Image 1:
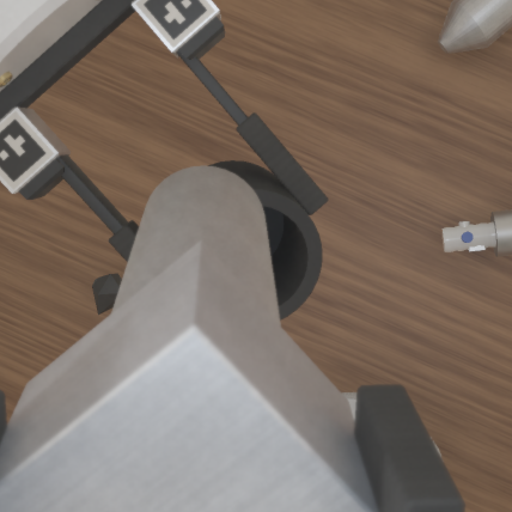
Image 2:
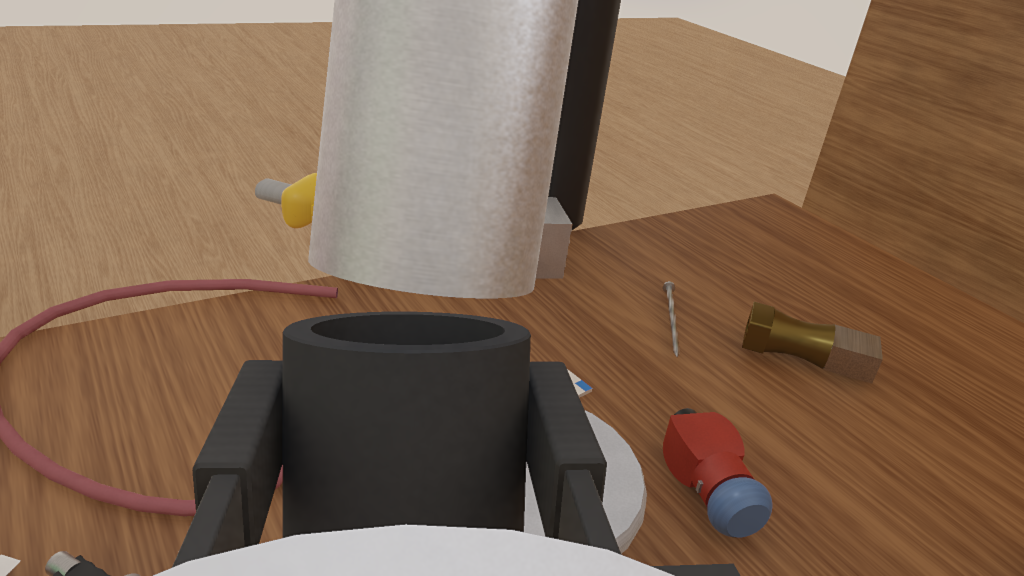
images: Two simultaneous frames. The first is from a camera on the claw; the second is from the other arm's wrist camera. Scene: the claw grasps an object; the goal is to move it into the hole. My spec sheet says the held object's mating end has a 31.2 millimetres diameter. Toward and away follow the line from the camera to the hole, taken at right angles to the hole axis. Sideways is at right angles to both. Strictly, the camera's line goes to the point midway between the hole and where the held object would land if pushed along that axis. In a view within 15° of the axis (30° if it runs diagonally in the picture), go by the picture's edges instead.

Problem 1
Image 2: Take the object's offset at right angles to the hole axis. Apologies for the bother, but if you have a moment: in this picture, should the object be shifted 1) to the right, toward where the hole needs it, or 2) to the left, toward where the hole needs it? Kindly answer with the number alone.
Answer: 2
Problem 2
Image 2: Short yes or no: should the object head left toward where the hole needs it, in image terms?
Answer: Yes
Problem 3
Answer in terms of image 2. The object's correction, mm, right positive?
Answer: -2 mm
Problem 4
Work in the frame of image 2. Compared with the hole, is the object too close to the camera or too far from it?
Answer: Too close
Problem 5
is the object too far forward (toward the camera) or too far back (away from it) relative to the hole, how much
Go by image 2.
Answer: too far forward, 20 mm
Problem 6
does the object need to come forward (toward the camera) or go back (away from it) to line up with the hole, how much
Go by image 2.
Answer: back, 20 mm
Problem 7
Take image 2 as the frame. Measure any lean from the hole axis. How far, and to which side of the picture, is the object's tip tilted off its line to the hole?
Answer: 6° to the left
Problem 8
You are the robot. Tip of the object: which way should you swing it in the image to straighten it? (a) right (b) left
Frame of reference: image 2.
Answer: a
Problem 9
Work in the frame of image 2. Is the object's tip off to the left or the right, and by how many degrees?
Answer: The left, 6°
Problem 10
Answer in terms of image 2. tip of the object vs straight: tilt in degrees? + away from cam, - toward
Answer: +5°
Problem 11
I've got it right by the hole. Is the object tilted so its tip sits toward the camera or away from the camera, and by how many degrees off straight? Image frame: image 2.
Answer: Tip away from the camera, 5°
